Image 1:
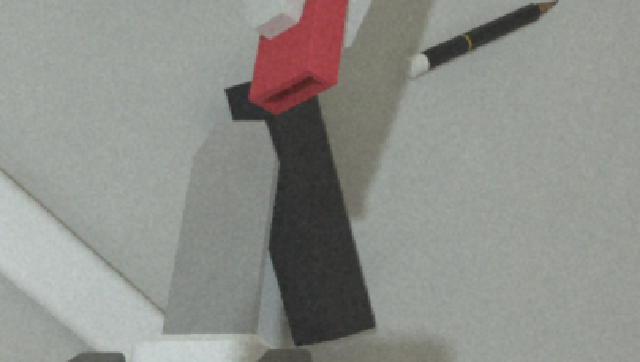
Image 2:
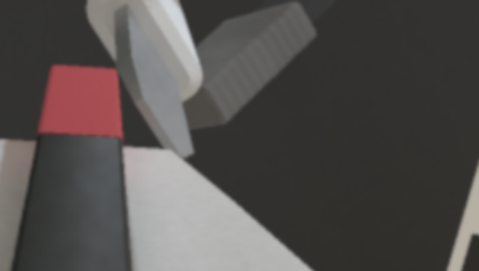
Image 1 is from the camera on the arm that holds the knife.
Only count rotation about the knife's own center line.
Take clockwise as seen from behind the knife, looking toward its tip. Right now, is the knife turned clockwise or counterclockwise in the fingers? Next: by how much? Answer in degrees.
0°
